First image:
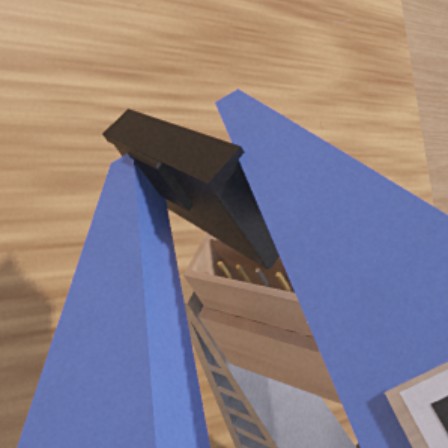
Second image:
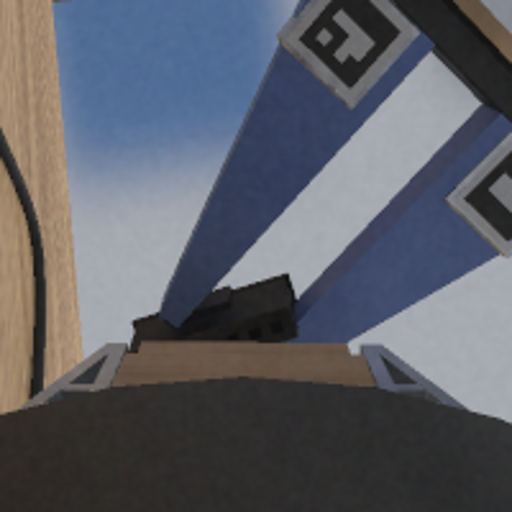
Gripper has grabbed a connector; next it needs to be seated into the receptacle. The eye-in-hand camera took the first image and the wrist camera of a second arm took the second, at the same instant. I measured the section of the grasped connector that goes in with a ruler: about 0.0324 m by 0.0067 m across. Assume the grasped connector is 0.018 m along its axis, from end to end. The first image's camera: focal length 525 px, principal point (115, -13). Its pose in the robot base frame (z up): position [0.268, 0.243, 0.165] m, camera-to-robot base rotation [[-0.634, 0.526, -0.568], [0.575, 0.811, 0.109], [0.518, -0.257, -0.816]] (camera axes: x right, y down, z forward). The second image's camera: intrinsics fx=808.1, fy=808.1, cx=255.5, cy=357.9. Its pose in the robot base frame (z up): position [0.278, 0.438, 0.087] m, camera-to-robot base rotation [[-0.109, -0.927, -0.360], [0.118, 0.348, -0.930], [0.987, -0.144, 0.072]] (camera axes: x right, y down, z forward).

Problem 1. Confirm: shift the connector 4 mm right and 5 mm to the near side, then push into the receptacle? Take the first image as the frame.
Not yet. Swing the connector's rear end 2° right, pivoting on its leading end. Roll it 18° counterclockwise, as seen from its rear end. Then make that move, and slide it straight in.

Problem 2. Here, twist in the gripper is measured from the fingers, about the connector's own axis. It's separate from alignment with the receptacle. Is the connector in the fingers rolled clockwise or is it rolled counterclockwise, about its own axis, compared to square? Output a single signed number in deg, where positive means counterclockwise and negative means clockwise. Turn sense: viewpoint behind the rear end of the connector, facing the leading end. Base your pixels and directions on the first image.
31
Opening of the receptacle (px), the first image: (274, 267)
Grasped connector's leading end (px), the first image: (215, 216)
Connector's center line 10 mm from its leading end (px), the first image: (185, 174)
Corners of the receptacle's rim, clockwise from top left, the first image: (208, 238), (377, 264), (365, 308), (191, 270)
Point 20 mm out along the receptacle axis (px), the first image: (217, 178)
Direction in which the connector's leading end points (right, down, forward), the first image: [0.55, 0.81, 0.23]
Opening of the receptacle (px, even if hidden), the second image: (244, 368)
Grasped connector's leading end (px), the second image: (212, 346)
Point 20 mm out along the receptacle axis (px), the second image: (244, 331)
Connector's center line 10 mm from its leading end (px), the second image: (214, 326)
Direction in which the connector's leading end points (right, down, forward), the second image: [0.01, 0.41, -0.91]
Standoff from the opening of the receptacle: 11 mm
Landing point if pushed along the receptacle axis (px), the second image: (209, 368)
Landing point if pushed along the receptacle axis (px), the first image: (245, 262)

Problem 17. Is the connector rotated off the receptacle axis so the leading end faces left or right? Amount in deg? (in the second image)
0°
